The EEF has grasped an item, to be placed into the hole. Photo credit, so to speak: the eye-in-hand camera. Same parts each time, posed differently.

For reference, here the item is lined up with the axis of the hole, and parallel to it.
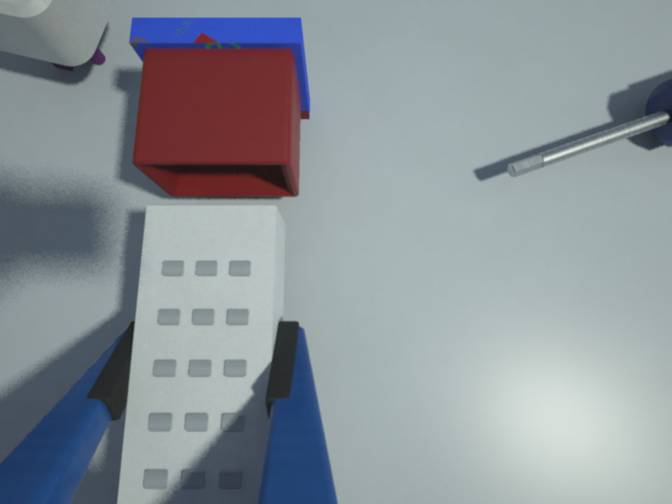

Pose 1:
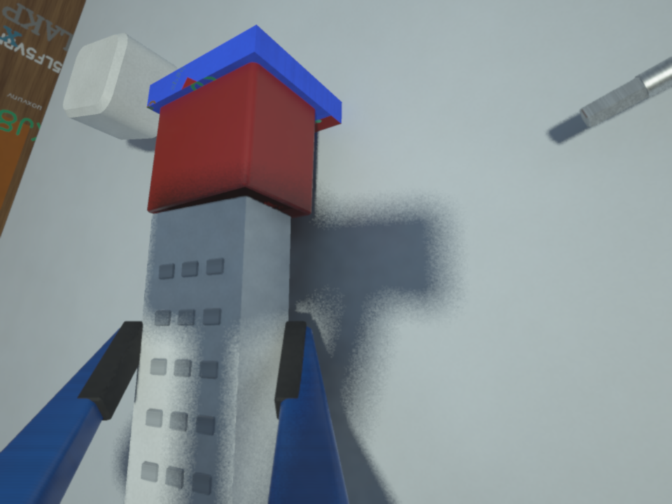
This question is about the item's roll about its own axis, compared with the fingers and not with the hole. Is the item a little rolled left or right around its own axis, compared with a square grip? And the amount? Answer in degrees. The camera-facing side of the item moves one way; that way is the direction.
Left, 27 degrees
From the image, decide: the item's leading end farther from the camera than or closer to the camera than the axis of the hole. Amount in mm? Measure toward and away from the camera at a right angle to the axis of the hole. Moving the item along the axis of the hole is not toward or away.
Closer, 1.3 mm
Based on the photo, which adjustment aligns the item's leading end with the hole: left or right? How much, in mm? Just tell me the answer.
Right, 1.8 mm
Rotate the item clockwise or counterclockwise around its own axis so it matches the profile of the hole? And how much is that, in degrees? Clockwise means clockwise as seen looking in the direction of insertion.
Counterclockwise, 6 degrees
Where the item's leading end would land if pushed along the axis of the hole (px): (222, 211)
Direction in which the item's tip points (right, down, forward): [0.00, -0.98, 0.20]

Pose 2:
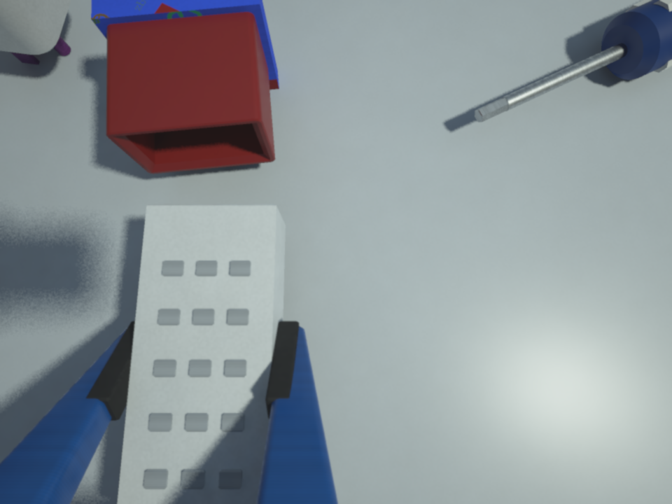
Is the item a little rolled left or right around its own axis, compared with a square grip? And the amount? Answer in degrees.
0 degrees
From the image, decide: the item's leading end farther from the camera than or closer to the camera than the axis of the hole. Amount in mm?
Closer, 1.7 mm
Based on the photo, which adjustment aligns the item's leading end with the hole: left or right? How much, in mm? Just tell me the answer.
Left, 5.3 mm
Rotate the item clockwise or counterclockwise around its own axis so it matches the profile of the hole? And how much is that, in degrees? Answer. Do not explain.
0 degrees
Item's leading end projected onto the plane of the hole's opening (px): (218, 147)
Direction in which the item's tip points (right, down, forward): [0.00, -0.98, 0.20]

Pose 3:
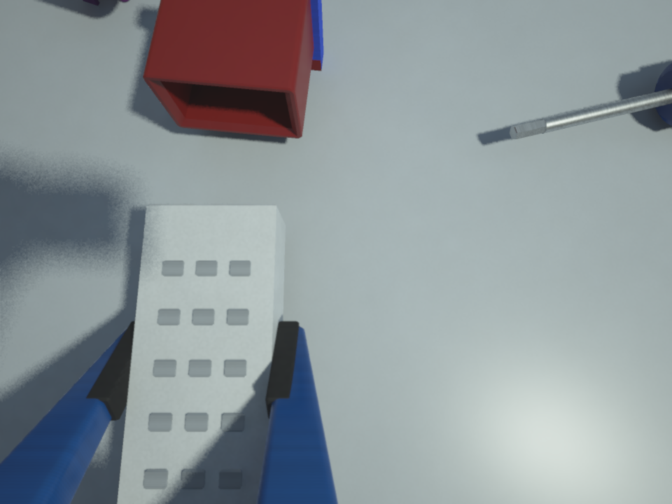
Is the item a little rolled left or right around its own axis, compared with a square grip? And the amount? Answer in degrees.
0 degrees
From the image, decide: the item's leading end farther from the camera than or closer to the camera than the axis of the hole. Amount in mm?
Farther, 0.8 mm
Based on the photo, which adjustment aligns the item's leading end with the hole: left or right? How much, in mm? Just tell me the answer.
Left, 2.7 mm
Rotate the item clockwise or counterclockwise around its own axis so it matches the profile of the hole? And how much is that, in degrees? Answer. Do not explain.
0 degrees
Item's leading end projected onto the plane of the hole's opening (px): (238, 114)
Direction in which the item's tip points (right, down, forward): [0.00, -0.98, 0.20]

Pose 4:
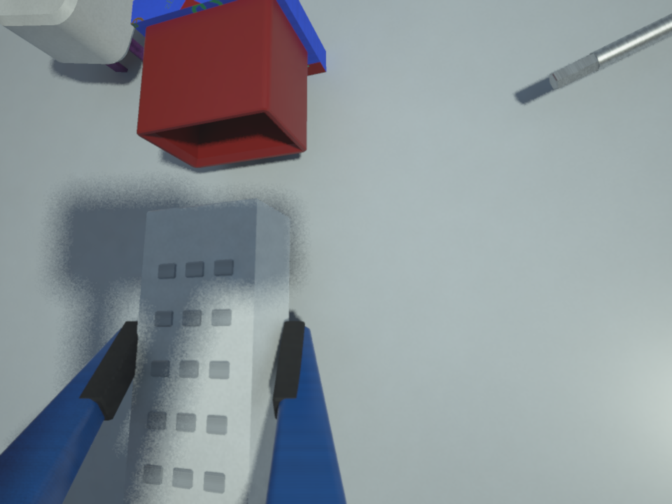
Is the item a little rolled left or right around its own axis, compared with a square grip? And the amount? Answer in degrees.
Left, 18 degrees
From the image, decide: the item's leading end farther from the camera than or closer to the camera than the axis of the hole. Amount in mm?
Farther, 0.3 mm
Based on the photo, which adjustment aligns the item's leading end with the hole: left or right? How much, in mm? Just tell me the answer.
Right, 0.3 mm
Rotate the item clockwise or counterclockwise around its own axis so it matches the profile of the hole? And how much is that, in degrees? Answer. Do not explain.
0 degrees
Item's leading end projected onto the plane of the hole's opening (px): (224, 143)
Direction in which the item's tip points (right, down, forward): [-0.01, -0.98, 0.18]

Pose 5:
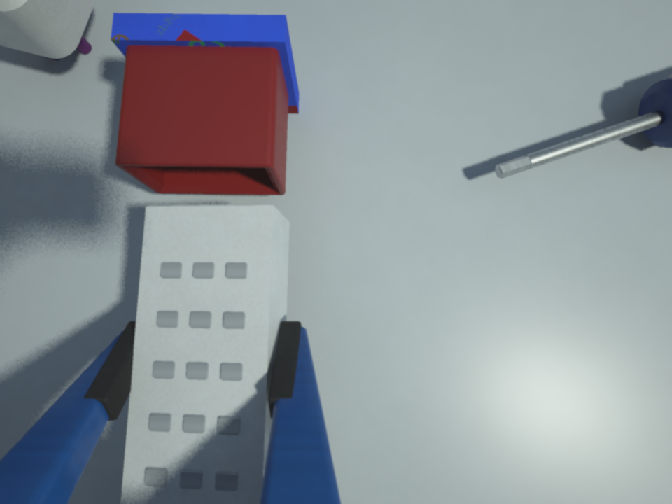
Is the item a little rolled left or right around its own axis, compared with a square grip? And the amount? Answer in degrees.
Left, 6 degrees
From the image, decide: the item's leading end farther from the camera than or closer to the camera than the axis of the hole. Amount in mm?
Closer, 3.8 mm
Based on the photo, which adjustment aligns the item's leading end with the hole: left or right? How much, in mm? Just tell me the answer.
Left, 4.3 mm
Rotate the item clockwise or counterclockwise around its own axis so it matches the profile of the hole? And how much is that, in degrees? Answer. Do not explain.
Clockwise, 6 degrees
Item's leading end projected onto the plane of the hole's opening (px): (224, 179)
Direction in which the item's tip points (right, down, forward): [0.01, -0.99, 0.15]

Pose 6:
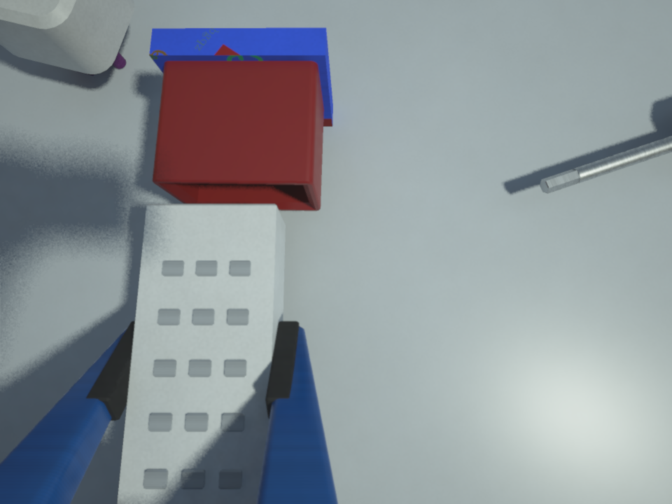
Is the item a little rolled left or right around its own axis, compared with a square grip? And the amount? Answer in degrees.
0 degrees
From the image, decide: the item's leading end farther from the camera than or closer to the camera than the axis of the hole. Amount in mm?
Farther, 3.0 mm
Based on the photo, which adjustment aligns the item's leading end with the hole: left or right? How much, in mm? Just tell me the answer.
Right, 5.8 mm
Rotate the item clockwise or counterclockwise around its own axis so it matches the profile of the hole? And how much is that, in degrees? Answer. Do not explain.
Counterclockwise, 2 degrees
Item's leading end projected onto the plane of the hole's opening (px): (223, 198)
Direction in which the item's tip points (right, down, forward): [0.00, -0.98, 0.20]

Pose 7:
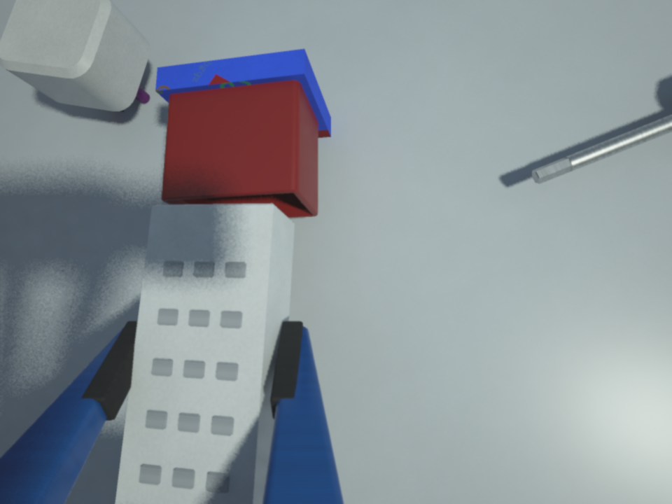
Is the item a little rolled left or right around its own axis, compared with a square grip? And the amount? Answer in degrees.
Left, 10 degrees
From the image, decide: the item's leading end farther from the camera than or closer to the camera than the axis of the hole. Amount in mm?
Closer, 10.5 mm
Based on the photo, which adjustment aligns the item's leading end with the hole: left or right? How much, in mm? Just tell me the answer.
Right, 4.8 mm
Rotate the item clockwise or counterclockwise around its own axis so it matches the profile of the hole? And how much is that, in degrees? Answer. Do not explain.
0 degrees
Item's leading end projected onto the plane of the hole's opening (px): (228, 197)
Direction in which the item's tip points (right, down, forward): [0.04, -0.98, 0.17]
